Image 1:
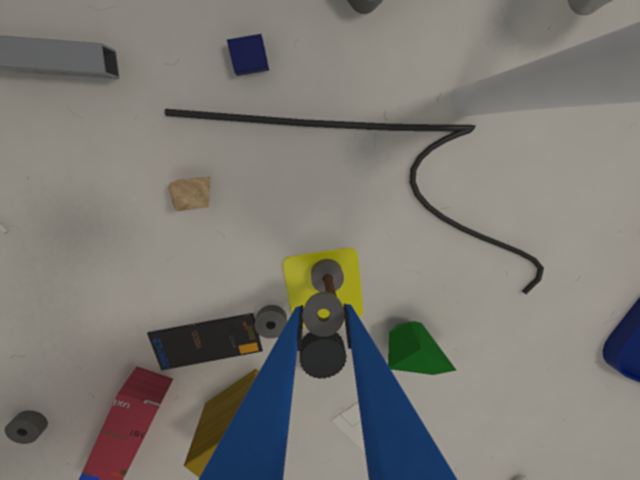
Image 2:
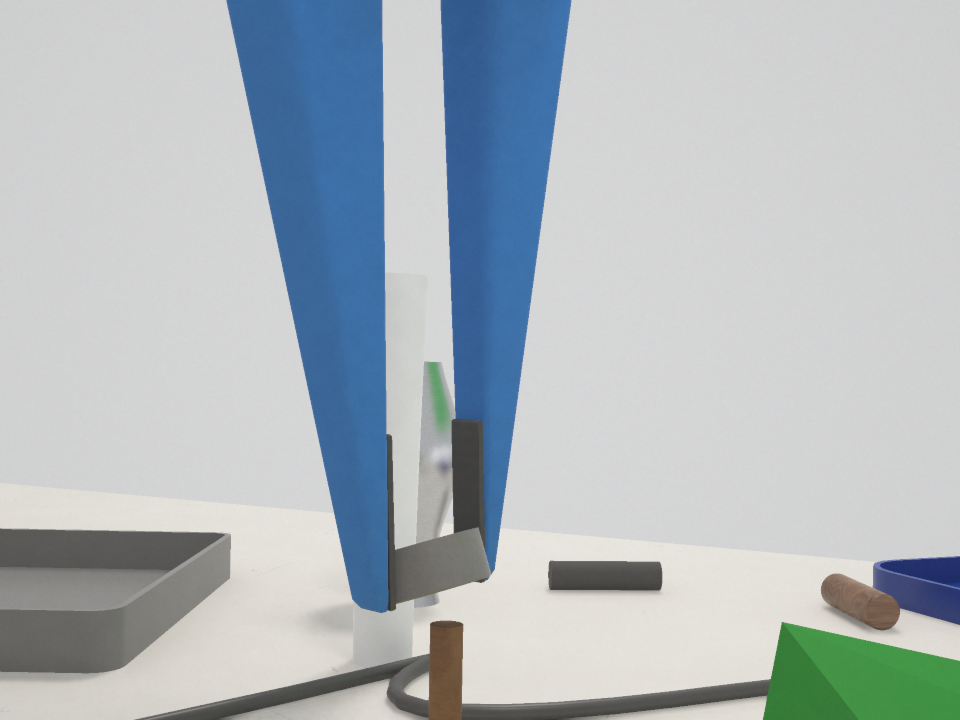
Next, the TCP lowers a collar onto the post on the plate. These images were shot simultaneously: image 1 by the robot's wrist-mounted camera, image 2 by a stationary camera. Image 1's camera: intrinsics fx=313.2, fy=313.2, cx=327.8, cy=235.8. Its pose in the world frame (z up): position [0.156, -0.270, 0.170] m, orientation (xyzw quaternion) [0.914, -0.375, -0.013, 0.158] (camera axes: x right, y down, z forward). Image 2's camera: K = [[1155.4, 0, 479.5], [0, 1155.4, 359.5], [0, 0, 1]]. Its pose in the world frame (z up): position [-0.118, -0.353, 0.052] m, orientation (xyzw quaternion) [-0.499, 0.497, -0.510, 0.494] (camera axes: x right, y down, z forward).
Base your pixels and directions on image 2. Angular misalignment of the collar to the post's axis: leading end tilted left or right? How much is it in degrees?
16° right
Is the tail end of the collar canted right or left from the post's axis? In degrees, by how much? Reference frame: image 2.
16° left
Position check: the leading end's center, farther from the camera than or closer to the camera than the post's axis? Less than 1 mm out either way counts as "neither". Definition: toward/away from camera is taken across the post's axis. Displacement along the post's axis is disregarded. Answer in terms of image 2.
Closer
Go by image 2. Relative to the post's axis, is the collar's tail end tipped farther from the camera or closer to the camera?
Farther
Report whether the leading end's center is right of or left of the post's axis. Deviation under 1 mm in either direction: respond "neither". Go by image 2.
Left
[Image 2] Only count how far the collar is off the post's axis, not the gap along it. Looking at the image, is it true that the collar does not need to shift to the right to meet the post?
No
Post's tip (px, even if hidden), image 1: (332, 302)
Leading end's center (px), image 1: (323, 311)
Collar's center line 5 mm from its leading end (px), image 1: (323, 313)
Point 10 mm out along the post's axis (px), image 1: (334, 310)
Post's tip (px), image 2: (446, 624)
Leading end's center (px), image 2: (432, 592)
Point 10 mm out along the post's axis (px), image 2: (447, 571)
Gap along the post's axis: 7.1 mm
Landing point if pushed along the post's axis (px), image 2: (431, 630)
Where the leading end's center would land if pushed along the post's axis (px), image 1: (322, 305)
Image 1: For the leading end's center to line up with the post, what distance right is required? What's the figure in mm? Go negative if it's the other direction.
+6.3
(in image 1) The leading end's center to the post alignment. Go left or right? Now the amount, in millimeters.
6.3 mm right
